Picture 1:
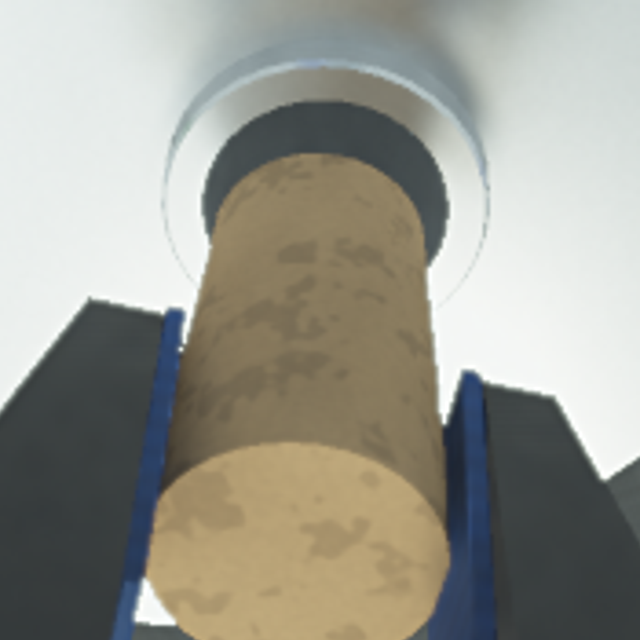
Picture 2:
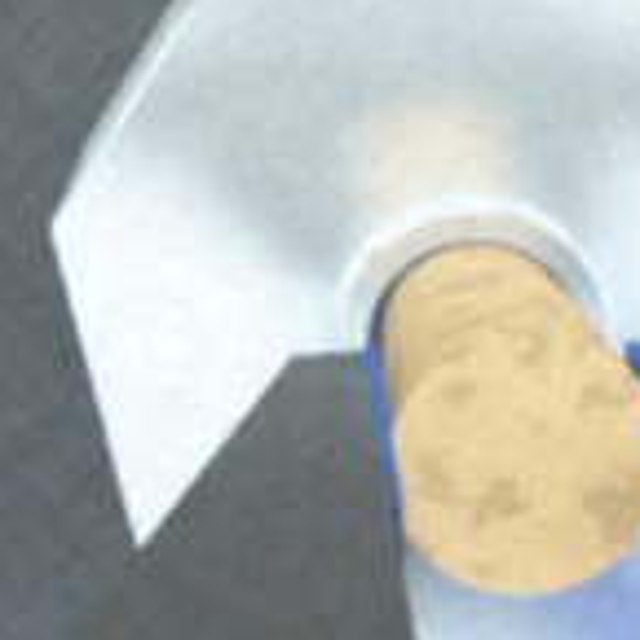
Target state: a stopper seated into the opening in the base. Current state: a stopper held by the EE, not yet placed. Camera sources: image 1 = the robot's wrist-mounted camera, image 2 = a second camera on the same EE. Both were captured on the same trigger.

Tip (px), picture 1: [318, 244]
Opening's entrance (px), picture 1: [325, 211]
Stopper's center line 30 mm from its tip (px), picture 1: [300, 490]
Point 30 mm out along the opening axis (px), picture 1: [310, 436]
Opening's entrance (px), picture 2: [472, 342]
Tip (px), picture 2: [475, 333]
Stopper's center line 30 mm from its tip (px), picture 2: [514, 435]
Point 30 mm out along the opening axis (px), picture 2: [511, 461]
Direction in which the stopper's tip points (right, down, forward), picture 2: [0.04, -0.28, 0.96]
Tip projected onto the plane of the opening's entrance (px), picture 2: [473, 325]
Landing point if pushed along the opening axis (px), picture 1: [319, 229]

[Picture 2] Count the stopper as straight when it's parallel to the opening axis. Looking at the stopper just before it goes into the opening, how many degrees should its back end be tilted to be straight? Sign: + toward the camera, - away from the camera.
-3°

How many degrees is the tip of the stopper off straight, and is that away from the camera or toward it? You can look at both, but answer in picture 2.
3°, away from the camera

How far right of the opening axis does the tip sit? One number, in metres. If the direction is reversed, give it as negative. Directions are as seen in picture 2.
0.001

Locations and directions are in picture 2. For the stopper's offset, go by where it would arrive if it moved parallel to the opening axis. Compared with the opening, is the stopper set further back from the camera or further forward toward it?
Further forward

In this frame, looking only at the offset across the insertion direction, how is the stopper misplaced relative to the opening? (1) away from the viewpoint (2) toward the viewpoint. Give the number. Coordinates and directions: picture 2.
2

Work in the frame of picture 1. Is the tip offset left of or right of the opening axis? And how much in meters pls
0.000 m

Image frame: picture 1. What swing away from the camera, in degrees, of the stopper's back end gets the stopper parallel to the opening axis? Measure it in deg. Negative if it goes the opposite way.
-3

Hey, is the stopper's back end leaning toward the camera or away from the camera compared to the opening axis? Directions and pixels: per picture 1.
Away
